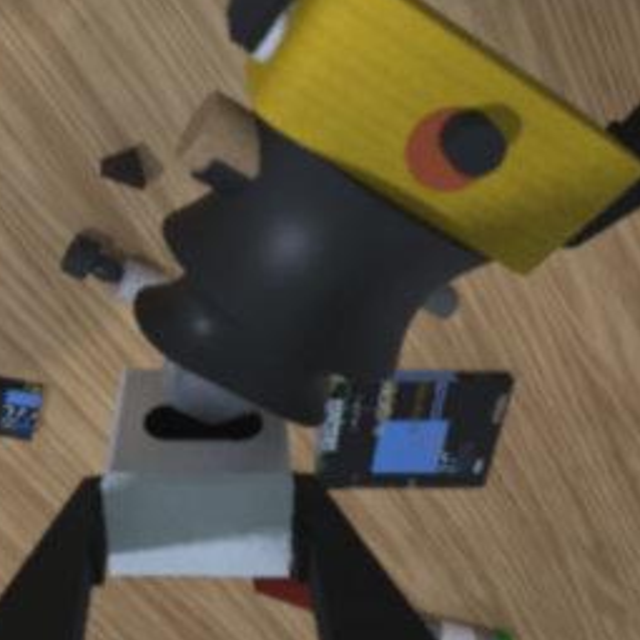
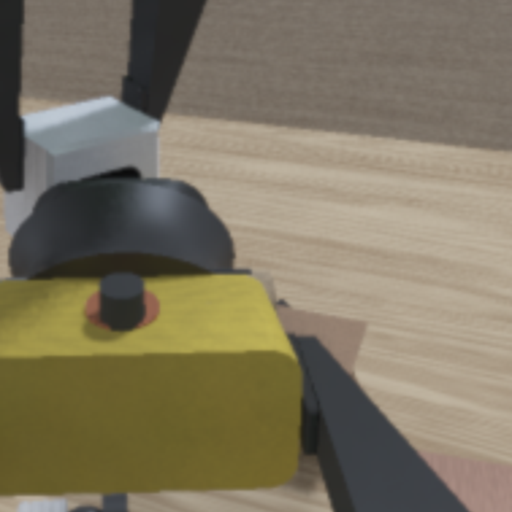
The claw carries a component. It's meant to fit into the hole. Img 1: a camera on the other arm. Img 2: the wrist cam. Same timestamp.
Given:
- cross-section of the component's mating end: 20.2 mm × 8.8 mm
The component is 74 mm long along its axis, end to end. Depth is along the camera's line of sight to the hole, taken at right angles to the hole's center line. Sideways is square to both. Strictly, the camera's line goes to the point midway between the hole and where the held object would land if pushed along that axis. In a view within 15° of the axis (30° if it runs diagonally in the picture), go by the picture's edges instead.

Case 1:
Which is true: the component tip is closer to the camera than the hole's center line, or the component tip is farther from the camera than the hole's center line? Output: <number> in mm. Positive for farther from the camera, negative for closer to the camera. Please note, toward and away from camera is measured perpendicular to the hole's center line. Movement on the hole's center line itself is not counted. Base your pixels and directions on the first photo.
0.5
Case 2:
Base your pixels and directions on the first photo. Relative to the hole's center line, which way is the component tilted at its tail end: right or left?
right
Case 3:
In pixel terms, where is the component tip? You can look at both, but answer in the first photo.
(191, 405)
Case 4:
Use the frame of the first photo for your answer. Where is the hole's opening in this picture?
(203, 422)
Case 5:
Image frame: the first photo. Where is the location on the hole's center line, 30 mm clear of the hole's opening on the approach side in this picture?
(200, 274)
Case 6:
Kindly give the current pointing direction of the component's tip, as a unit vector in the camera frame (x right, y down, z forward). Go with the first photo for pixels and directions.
[-0.54, 0.75, 0.38]
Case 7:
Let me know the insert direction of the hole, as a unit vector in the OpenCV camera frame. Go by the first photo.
[0.01, 0.88, 0.47]
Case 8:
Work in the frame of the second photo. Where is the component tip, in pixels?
(120, 195)
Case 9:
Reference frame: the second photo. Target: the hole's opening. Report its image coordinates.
(105, 190)
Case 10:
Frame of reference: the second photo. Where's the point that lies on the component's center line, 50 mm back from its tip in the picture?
(123, 327)
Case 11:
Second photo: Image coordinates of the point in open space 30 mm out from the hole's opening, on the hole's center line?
(186, 243)
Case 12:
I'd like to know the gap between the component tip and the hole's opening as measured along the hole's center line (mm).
3.3 mm
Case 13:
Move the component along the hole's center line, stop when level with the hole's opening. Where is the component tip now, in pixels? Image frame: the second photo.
(112, 190)
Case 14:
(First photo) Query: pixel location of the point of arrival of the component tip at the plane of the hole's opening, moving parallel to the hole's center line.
(191, 420)
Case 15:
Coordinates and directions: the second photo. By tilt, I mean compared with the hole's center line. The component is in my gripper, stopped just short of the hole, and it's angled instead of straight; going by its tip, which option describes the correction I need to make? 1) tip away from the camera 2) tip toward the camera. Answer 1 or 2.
2
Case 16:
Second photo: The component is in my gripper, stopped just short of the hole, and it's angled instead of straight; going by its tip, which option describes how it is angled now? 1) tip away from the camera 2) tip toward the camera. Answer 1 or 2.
1
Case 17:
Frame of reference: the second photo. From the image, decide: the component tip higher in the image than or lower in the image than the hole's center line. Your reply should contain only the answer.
higher
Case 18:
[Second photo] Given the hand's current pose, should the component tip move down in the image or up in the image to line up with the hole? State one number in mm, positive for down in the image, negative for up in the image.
1.0
